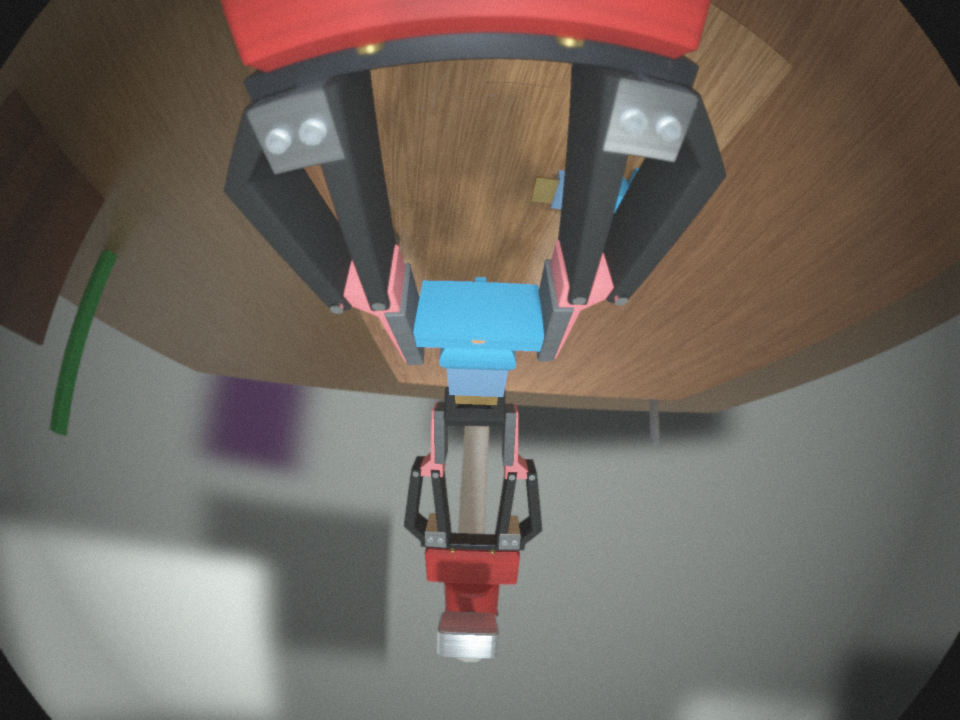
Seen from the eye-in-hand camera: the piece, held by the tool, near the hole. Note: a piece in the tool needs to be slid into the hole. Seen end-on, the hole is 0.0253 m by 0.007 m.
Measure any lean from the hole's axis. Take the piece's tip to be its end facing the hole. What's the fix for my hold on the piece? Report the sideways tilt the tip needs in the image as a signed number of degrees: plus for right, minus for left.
2.9°
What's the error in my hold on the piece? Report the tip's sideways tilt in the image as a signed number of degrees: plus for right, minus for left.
-2.9°
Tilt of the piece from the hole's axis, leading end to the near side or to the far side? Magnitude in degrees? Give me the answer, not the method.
near side, 7.7°
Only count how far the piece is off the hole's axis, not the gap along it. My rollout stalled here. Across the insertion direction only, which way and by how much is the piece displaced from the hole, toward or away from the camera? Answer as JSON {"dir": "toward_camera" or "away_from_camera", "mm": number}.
{"dir": "toward_camera", "mm": 7}
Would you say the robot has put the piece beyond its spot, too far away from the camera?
No
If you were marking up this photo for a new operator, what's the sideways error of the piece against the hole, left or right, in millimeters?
Right, 2 mm
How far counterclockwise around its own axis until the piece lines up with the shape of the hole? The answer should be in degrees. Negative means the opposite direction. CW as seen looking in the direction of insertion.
1.1
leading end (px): x=476, y=399
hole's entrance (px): x=474, y=403
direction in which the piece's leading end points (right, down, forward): [-0.01, 0.55, 0.84]
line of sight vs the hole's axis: 18.0°
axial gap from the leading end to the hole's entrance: 29 mm
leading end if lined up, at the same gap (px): x=472, y=388
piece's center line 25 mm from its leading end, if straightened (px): x=475, y=384
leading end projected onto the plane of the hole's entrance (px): x=477, y=412
